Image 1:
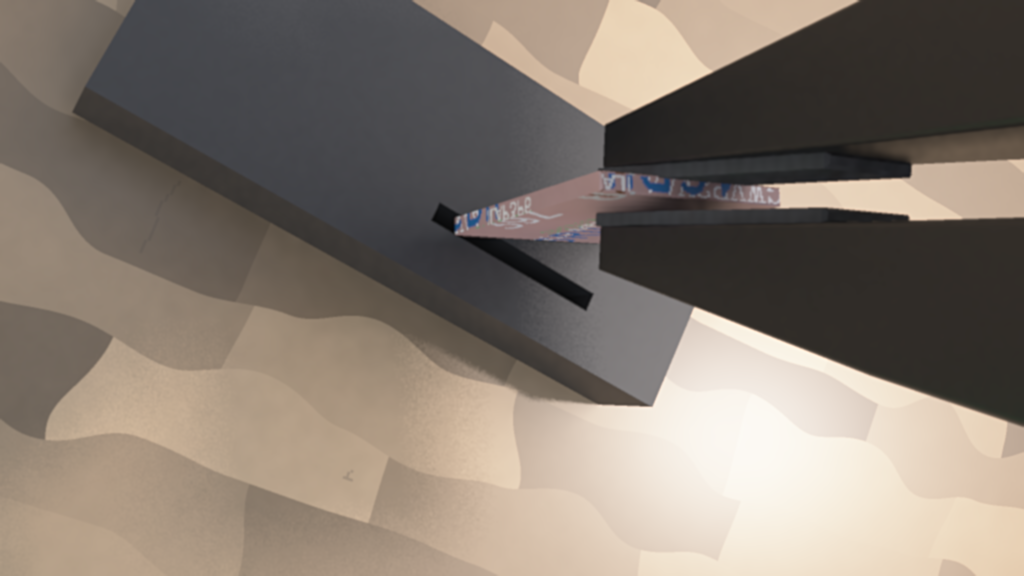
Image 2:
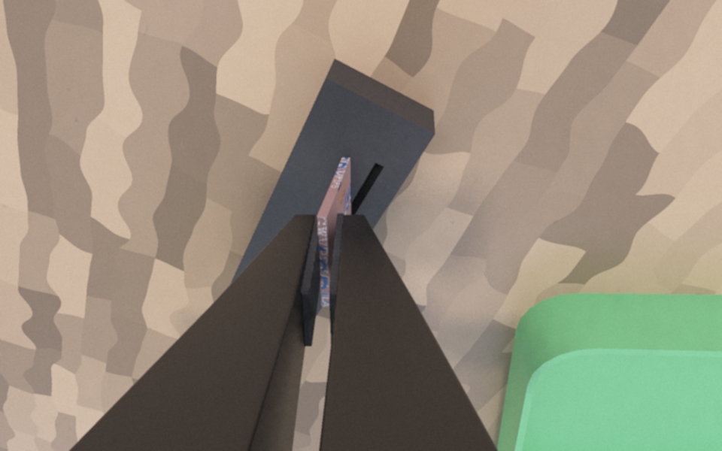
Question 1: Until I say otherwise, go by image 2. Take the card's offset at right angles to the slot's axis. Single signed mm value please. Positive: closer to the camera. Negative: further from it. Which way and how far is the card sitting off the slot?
1

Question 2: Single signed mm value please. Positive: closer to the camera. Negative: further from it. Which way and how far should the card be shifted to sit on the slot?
-1

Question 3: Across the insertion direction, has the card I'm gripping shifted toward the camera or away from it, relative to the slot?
It has shifted toward the camera.

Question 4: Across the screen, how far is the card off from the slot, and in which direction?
3 mm to the left

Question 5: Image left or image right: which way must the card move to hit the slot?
Image right

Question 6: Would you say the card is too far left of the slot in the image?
Yes

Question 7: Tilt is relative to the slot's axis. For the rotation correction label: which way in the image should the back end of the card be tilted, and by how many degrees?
Right, 3°

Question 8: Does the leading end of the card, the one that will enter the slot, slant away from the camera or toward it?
away

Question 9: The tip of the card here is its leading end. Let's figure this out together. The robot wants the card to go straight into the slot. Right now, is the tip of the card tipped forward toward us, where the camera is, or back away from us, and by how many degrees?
Back away from us, 5 degrees.

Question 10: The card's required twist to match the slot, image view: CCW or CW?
CW

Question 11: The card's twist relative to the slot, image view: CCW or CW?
CCW
